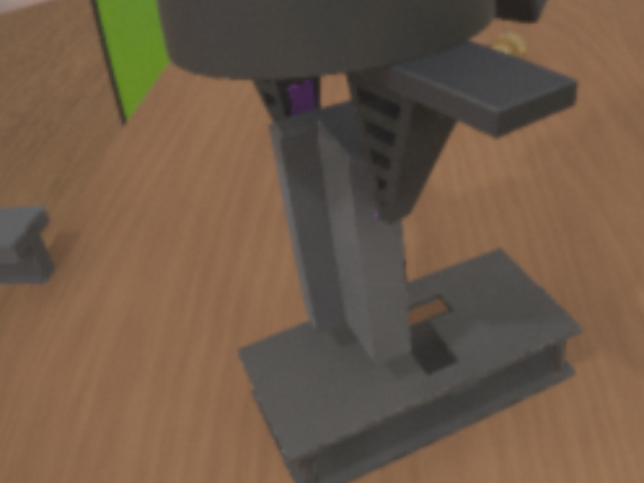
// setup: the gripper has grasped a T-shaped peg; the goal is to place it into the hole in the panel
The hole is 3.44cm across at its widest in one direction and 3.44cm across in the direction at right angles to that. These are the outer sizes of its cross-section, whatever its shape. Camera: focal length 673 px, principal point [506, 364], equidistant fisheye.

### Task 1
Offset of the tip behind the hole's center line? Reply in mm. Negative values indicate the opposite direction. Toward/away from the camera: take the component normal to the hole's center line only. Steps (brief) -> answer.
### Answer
Tip at [371, 328], hole at [420, 337]
Gap along the axis ≈ 13.3 mm
Pushed straight in, it lands at [375, 356]
Its miss has a component of 13.1 px toward the viewer
Scale that way ≈ 2.03 px/mm
Offset = 13.1 / 2.03 = 6.5 mm
=> -6.5
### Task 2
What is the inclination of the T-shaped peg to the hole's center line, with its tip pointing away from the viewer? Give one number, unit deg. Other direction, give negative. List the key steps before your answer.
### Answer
If it were straight, the T-shaped peg would be seen about 46° from end-on
It's seen about 46° from end-on
Its top leans 46 - 46 = 0°
=> 0
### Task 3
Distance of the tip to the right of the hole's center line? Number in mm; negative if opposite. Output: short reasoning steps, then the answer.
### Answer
Tip at [371, 328], hole at [420, 337]
Gap along the axis ≈ 13.3 mm
Pushed straight in, it lands at [375, 356]
Its miss has a component of 46.3 px to the left
Scale that way ≈ 2.84 px/mm
Offset = 46.3 / 2.84 = 16.3 mm
=> -16.3
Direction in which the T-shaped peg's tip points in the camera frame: [-0.04, 0.68, 0.73]
